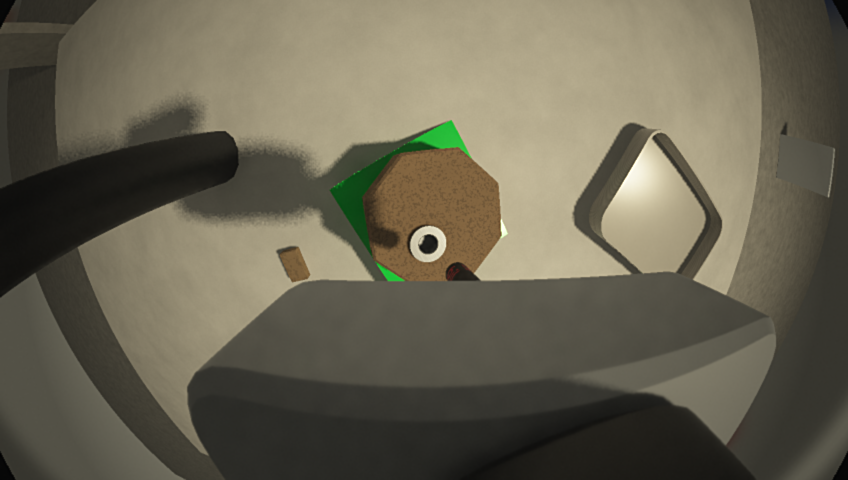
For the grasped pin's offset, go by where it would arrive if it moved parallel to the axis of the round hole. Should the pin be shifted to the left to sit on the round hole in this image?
Yes
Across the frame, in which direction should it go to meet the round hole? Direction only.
left
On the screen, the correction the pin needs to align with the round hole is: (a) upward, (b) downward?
(a) upward
